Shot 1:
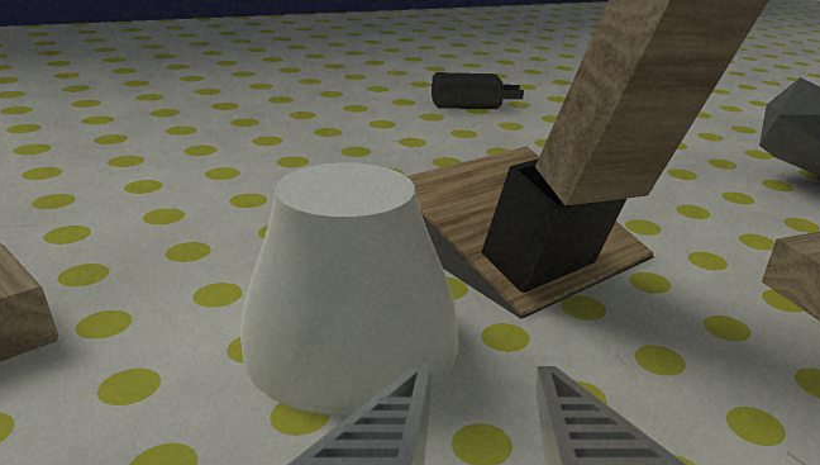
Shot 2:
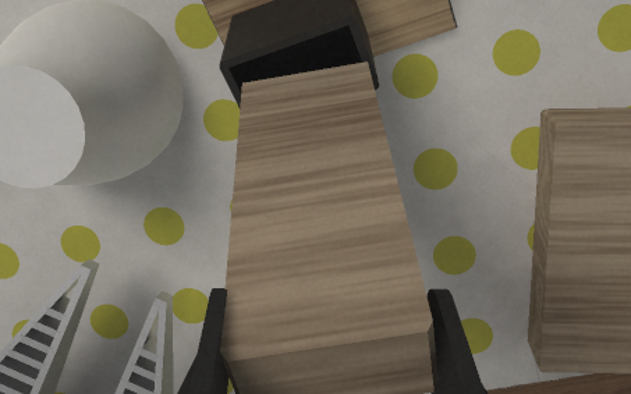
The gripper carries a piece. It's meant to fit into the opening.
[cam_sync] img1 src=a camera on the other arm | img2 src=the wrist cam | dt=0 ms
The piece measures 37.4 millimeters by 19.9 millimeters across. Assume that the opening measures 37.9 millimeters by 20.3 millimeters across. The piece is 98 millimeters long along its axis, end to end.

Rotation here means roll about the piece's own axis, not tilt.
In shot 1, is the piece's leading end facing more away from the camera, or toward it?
Away
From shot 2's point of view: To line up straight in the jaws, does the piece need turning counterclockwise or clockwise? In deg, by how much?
Clockwise, 10.7 deg
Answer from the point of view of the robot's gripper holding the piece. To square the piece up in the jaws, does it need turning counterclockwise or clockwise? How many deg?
Clockwise, 10.7 deg
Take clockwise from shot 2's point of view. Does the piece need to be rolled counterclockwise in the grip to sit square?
No
